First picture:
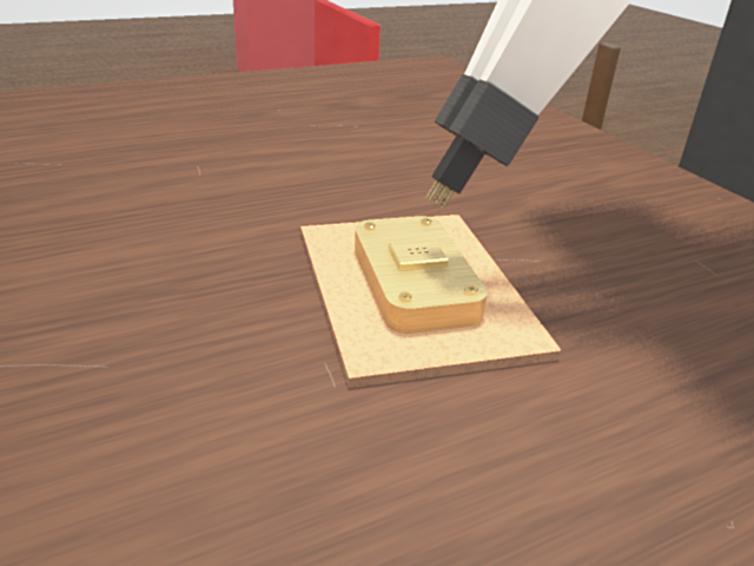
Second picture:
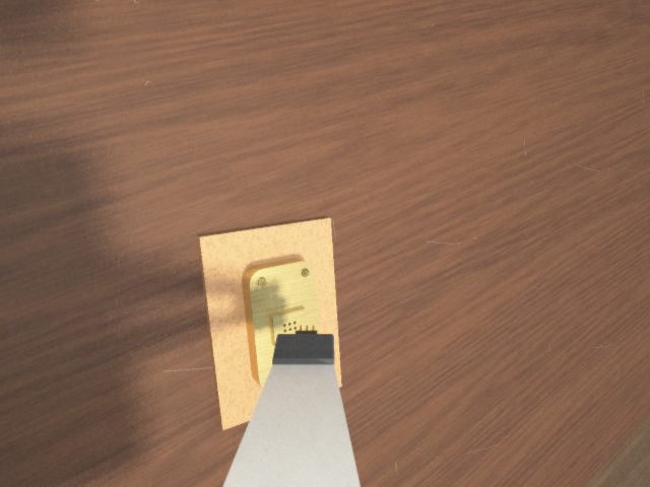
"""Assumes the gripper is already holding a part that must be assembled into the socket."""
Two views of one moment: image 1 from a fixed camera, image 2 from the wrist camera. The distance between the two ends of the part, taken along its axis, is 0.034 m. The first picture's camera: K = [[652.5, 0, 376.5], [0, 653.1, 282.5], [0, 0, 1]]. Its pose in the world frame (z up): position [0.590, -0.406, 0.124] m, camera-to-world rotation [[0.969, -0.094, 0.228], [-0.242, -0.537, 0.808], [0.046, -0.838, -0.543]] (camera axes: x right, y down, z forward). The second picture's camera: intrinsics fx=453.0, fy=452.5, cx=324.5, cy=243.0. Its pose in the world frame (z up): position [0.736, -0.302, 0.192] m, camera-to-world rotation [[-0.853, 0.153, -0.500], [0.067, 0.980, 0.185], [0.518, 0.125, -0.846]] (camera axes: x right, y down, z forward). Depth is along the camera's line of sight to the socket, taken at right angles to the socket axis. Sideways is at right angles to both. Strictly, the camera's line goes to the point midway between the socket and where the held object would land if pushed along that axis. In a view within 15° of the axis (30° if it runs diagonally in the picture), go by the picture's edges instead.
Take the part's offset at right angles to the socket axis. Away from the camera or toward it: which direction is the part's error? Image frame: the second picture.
Toward the camera.

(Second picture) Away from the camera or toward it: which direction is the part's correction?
Away from the camera.

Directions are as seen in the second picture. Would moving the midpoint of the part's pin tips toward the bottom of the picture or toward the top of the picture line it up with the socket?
down

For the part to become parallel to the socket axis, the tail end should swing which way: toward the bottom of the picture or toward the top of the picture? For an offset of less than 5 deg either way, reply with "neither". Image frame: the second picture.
up

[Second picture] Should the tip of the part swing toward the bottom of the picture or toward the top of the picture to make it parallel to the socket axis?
down

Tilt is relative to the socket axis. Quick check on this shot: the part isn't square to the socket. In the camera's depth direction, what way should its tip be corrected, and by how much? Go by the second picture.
Toward the camera, 20°

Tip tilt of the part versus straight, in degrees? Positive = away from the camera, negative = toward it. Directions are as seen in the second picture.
+20°
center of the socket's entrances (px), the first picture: (418, 250)
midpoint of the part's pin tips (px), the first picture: (434, 202)
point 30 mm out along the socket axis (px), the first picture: (426, 165)
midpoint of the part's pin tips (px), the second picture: (306, 328)
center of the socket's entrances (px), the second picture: (290, 326)
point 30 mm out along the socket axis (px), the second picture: (324, 348)
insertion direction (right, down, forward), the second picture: [-0.52, -0.12, 0.85]
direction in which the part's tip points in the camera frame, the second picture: [0.00, -0.32, 0.95]
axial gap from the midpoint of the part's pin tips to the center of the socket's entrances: 20.1 mm
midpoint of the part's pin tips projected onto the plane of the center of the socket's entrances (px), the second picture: (285, 316)
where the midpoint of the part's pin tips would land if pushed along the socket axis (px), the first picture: (428, 258)

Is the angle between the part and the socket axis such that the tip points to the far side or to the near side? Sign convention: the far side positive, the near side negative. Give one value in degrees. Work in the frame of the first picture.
-20
